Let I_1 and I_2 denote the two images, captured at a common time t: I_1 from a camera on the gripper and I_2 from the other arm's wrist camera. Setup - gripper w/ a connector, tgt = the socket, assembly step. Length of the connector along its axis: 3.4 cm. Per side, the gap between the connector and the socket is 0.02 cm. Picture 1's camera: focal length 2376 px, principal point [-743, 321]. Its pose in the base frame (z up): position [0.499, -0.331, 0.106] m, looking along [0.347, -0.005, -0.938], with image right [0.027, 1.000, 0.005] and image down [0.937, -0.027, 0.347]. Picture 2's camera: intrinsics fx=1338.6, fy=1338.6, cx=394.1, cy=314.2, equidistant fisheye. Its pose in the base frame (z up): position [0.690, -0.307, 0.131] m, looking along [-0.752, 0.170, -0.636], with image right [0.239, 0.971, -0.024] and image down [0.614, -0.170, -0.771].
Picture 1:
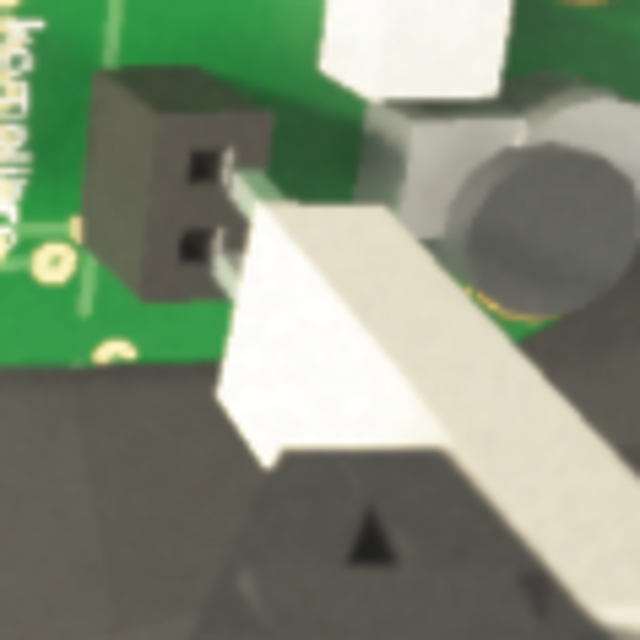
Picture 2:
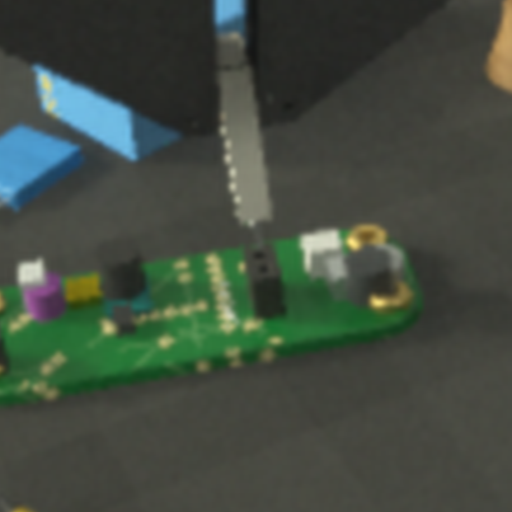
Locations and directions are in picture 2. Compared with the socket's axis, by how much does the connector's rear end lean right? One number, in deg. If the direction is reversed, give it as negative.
-2
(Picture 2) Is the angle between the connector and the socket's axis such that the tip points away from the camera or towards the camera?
away
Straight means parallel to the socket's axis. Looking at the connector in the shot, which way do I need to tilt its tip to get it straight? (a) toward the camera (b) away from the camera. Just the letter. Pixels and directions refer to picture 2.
a
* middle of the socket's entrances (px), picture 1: [204, 208]
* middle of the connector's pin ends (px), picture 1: [237, 223]
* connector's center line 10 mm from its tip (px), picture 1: [327, 337]
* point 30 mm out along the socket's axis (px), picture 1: [584, 512]
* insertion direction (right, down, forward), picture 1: [0.00, -0.35, 0.94]
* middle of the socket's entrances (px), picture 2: [262, 261]
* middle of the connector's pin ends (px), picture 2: [257, 238]
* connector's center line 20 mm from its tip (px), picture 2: [241, 132]
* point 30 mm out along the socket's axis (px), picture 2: [244, 86]
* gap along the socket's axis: 3.8 mm
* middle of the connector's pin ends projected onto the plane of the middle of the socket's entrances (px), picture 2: [260, 259]
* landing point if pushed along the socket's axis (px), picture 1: [201, 195]
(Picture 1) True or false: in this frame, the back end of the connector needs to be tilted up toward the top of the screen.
True
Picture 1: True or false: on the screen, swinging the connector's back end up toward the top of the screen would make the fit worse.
False
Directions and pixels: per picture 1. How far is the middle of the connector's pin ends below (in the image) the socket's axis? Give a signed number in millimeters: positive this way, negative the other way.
-0.6
